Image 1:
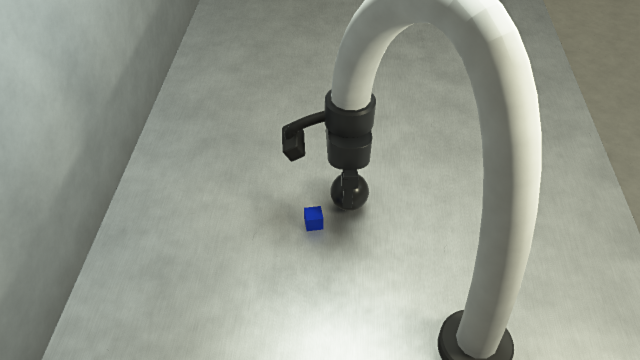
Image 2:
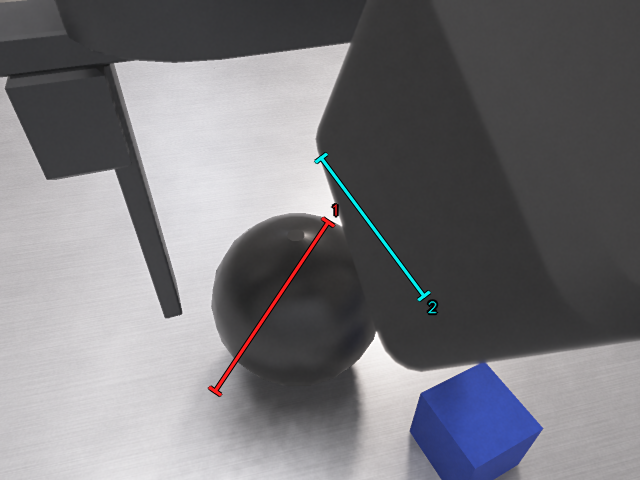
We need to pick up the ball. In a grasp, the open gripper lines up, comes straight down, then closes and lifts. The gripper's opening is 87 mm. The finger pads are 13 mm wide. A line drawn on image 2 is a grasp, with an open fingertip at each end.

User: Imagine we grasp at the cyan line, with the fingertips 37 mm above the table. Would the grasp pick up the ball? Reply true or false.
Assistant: false
